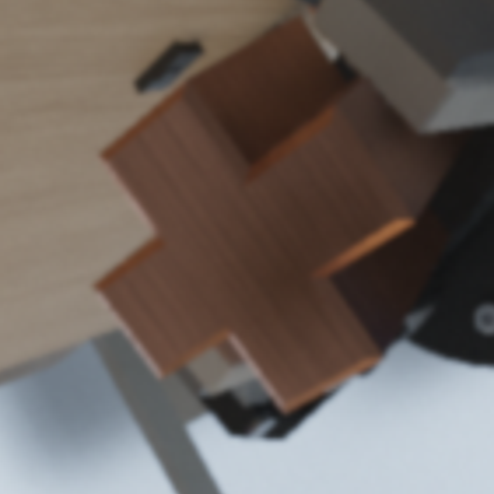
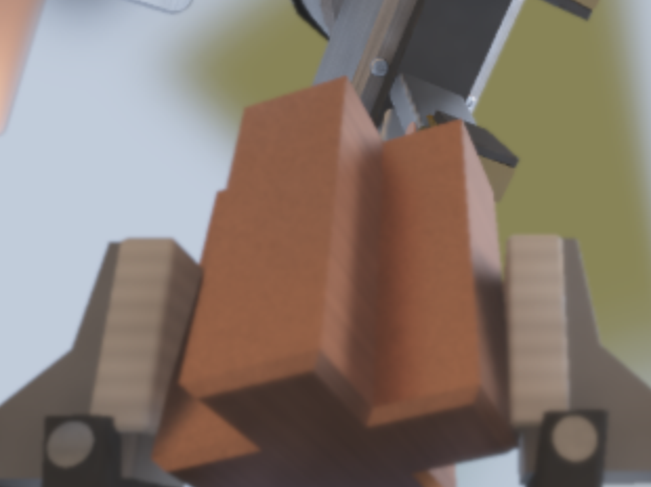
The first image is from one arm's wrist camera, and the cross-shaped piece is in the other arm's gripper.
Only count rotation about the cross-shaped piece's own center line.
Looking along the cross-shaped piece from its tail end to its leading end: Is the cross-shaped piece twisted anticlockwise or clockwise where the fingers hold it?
Anticlockwise
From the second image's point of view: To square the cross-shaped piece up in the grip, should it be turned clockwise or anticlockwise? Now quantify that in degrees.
18 deg clockwise
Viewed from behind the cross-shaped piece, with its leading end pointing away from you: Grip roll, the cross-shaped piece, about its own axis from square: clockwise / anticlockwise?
Anticlockwise
